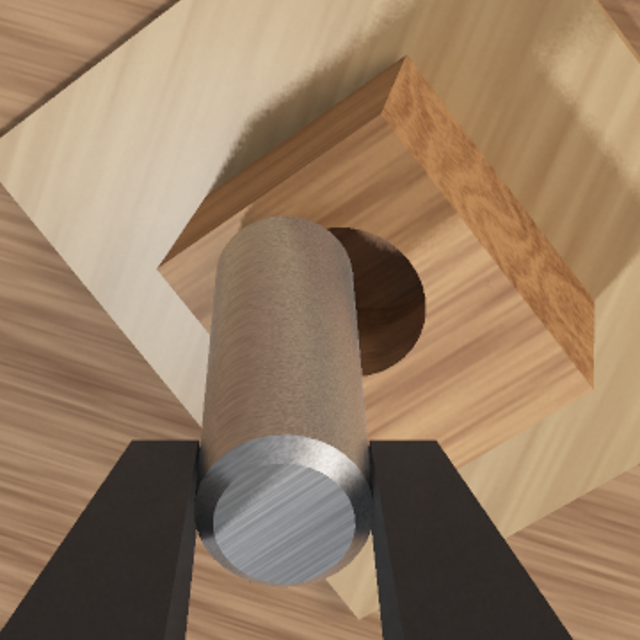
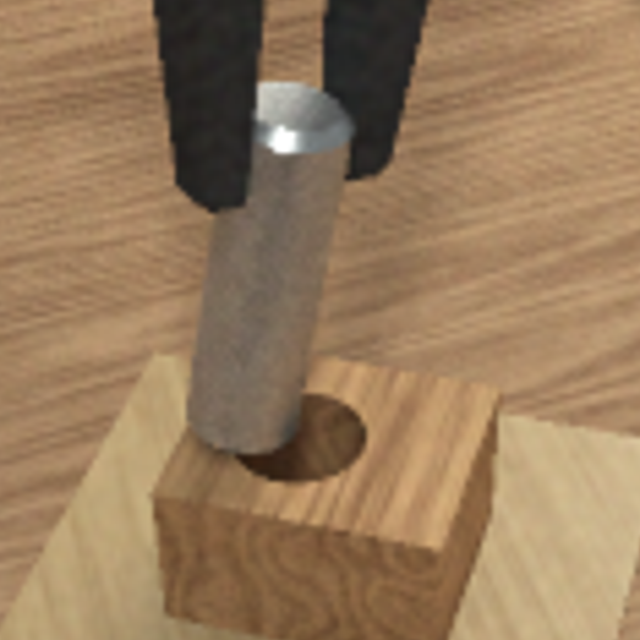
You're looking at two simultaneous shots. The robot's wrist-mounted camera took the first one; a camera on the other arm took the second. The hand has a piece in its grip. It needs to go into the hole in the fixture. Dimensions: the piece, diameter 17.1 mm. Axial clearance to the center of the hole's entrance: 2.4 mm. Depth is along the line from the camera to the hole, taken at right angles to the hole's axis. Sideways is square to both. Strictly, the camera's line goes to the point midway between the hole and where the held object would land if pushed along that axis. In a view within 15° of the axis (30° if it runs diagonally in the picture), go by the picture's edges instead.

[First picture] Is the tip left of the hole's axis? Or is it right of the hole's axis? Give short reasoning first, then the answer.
Tip at (284, 271), hole at (344, 303)
Gap along the axis ≈ 2.4 mm
Pushed straight in, it lands at (287, 264)
Its miss has a component of 67.6 px left
Scale that way ≈ 7.88 px/mm
Offset = 67.6 / 7.88 = 8.6 mm
Answer: left
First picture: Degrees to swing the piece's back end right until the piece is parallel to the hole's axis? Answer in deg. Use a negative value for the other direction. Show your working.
Tip at (284, 271)
50 mm back along its center line: (284, 503)
If it were straight, that would be at (185, 479)
The difference has a component of 100.8 px right
At about 10.49 px/mm, that's 100.8 / 10.49 = 9.6 mm
Its back end leans asin(9.6 / 50) = 11° that way, so its tip points left
Answer: -11
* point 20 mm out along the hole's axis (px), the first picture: (318, 375)
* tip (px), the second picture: (239, 427)
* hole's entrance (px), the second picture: (298, 436)
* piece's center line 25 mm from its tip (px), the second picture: (262, 287)
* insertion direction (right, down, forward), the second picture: [0.05, 0.68, 0.73]
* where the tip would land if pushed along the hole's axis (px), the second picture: (240, 439)
